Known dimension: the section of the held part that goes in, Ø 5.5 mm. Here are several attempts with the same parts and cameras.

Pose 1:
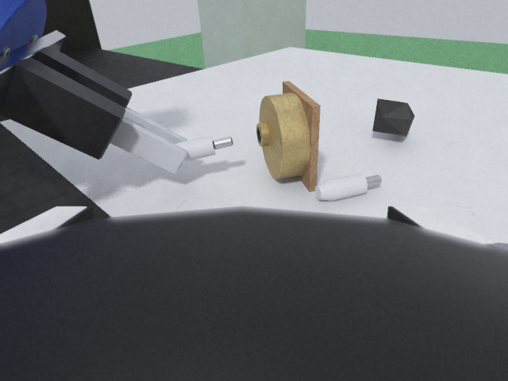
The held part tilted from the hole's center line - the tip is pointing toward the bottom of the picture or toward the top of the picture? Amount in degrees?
up, 5°

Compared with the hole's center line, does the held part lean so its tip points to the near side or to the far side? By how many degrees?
near side, 6°
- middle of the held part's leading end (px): [232, 140]

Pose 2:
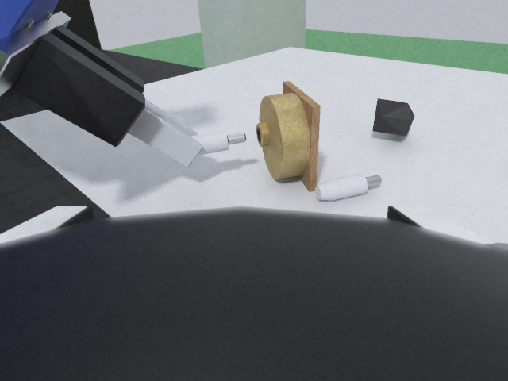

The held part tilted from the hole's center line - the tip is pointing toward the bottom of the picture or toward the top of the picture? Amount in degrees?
up, 2°

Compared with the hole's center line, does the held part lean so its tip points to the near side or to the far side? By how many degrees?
far side, 1°
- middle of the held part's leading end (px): [245, 137]

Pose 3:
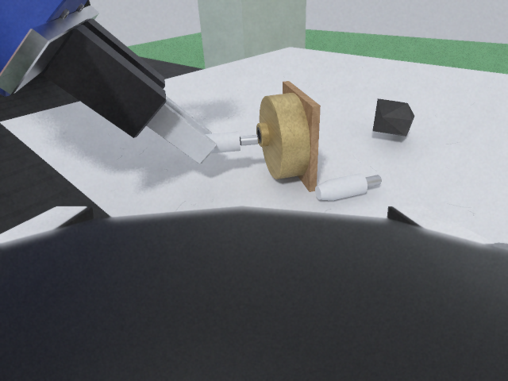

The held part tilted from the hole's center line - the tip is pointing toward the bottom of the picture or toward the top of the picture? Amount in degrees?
down, 3°

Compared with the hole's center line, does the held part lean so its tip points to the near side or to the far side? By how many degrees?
near side, 6°
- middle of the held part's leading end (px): [258, 139]

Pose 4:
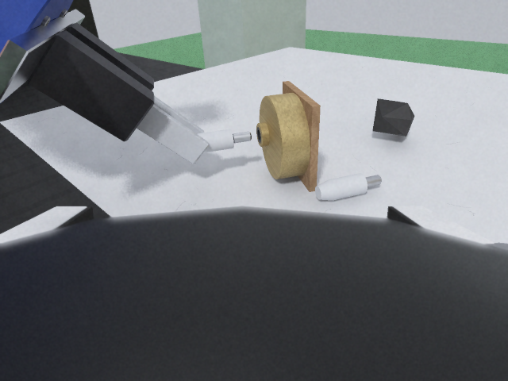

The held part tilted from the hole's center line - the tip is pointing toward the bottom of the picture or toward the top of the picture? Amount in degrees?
0°

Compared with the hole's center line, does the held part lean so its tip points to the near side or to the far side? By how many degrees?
0°
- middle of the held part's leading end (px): [250, 135]

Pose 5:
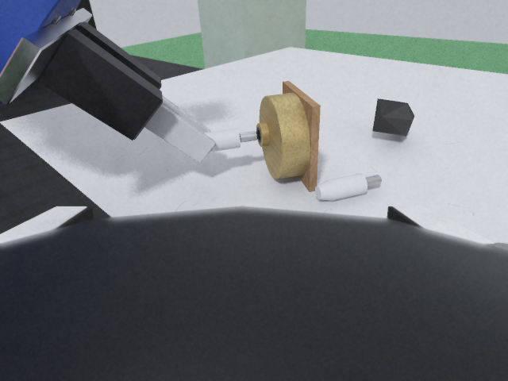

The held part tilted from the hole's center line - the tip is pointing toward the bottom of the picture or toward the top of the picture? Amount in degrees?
0°

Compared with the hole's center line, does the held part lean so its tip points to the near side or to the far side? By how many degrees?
0°
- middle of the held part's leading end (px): [257, 135]

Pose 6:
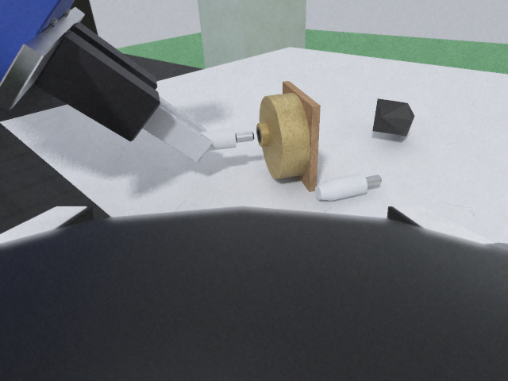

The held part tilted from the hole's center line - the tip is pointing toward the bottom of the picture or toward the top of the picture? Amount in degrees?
down, 1°

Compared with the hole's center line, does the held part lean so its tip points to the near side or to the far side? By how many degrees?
near side, 3°
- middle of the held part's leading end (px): [253, 135]

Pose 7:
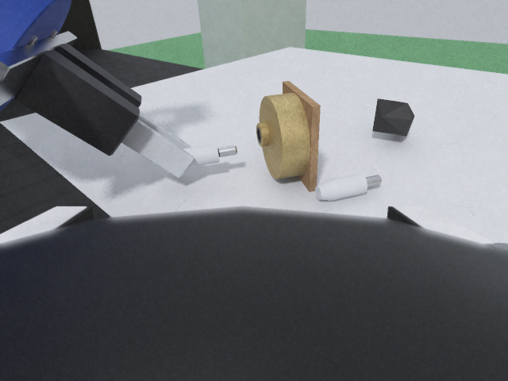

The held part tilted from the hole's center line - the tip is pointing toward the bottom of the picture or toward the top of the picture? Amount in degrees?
up, 1°

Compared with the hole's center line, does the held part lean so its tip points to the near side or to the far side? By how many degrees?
near side, 3°
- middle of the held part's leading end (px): [236, 149]

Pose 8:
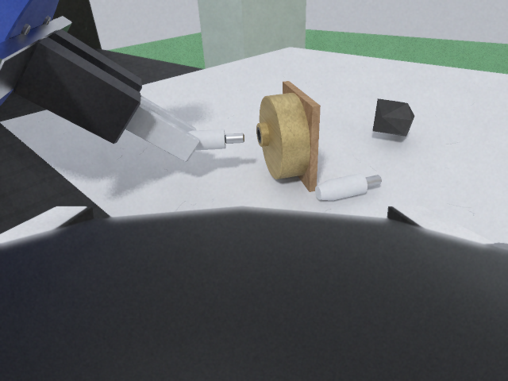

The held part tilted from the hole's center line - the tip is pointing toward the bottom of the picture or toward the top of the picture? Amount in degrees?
down, 5°

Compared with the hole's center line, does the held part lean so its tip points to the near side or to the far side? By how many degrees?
near side, 10°
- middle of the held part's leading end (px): [244, 137]
